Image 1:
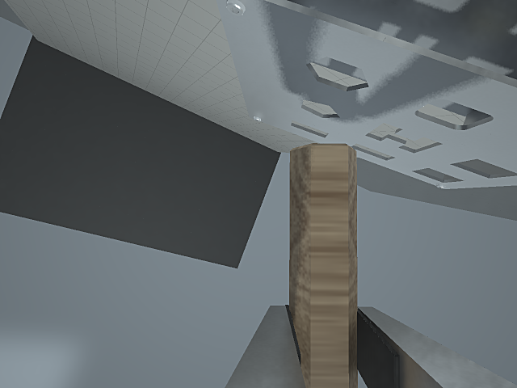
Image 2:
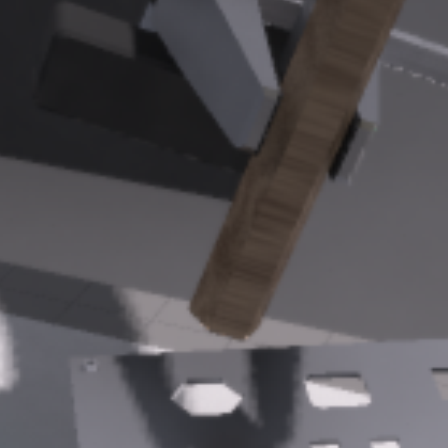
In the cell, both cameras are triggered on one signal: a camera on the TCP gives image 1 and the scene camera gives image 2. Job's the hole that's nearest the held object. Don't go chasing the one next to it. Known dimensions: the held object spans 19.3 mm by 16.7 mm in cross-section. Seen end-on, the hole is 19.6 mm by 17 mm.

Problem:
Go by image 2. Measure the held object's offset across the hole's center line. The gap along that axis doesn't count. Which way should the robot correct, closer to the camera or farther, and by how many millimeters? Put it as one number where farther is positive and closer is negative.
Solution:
-1.5 mm

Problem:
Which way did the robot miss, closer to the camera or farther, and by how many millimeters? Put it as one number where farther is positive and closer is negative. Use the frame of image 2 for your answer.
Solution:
+1.5 mm

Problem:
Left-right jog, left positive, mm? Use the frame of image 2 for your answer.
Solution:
3.4 mm

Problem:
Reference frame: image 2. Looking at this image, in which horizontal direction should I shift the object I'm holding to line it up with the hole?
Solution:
To the left.

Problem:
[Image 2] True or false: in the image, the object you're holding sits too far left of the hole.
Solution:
False

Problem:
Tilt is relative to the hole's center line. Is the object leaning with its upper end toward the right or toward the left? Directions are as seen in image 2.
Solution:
Its upper end is leaning toward the right.

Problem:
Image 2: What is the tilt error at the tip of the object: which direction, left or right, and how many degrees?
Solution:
Left, 20°

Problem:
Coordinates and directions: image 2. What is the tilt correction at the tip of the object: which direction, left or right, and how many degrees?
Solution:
Right, 20°

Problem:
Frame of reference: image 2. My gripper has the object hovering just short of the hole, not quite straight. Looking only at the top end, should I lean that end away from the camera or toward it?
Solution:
Toward the camera.

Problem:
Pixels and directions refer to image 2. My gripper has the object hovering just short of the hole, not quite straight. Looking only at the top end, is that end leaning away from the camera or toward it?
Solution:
Away from the camera.

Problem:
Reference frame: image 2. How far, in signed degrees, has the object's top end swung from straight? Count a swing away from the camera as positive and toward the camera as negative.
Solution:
+4°
